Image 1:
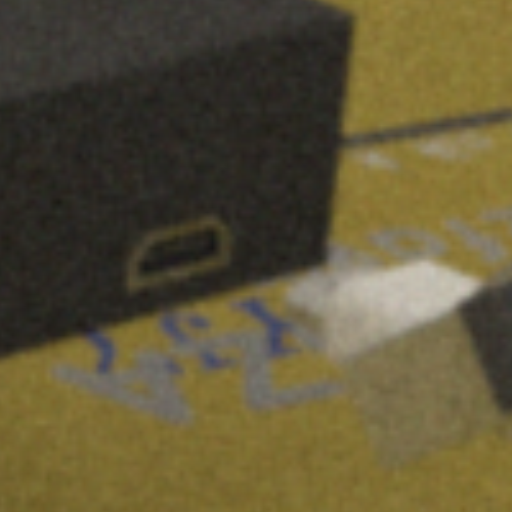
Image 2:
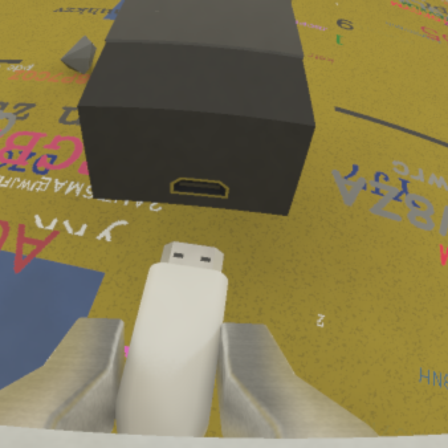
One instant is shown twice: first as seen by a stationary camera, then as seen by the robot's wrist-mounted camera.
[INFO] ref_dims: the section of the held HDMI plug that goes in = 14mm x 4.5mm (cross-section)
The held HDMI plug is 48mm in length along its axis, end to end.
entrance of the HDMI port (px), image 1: x=179, y=251
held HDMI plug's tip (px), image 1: x=328, y=289
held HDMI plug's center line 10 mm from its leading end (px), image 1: x=385, y=313
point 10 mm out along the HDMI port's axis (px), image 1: x=235, y=279
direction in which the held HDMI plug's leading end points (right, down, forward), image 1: [-0.53, -0.30, 0.80]
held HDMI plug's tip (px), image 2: x=194, y=250
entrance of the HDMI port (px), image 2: x=199, y=187
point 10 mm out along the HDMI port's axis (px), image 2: x=197, y=214
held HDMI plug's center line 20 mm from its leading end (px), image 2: x=180, y=320
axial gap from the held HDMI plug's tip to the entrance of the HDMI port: 25 mm
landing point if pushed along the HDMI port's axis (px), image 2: x=201, y=175
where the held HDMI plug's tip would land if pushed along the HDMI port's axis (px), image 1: x=183, y=217
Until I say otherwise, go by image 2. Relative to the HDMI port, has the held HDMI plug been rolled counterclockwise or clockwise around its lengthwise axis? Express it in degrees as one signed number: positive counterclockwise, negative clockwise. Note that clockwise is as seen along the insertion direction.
0
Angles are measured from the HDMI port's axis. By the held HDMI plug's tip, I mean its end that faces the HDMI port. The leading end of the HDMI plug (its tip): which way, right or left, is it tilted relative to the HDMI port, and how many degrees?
Right, 4°
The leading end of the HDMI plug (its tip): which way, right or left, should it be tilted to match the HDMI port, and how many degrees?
Left, 4°
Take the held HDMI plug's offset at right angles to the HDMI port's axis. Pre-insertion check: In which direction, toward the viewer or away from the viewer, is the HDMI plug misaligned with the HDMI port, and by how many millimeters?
Toward the viewer, 4 mm
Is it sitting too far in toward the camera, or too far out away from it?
Too far in toward the camera
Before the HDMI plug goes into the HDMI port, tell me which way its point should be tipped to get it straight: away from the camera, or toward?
Toward
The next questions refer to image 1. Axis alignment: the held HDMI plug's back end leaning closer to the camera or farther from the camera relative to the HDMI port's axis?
closer
